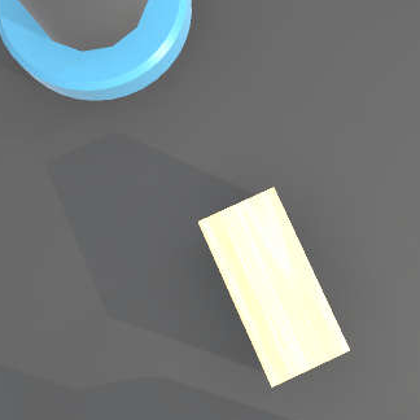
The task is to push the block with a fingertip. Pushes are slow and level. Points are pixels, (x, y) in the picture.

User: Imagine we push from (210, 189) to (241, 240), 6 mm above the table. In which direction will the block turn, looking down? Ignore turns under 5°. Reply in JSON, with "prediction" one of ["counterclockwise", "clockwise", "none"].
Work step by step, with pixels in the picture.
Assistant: In the picture, it goes mostly down.
The center of mass is at (272, 286).
The push's line passes through the center of mass.
Pushing down, through the center of mass, slides it with almost no turn.
Answer: {"prediction": "none"}
